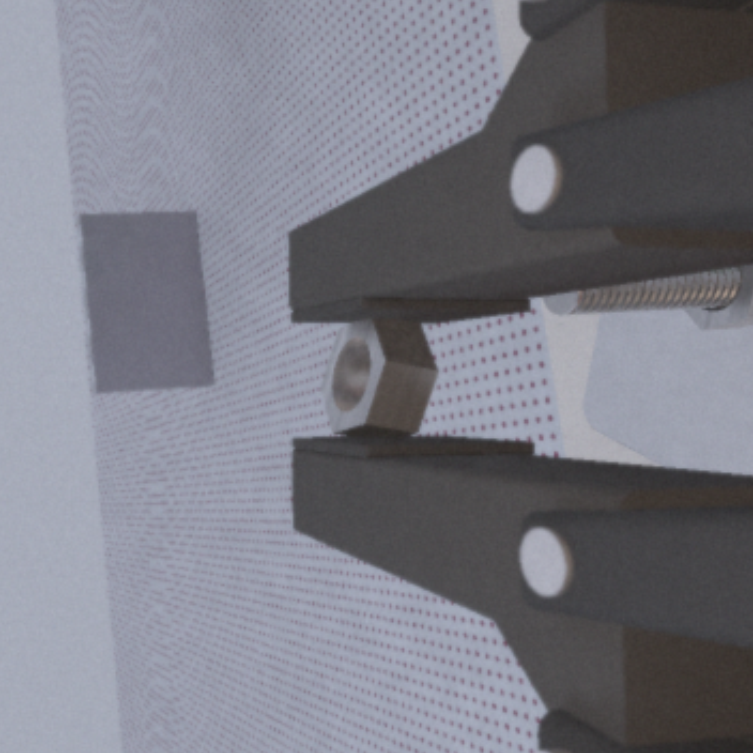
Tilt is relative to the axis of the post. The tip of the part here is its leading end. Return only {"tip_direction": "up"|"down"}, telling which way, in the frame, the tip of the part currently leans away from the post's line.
{"tip_direction": "down"}
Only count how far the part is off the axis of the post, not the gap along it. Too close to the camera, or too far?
Too close.
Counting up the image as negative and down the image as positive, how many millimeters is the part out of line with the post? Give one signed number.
+11.1 mm
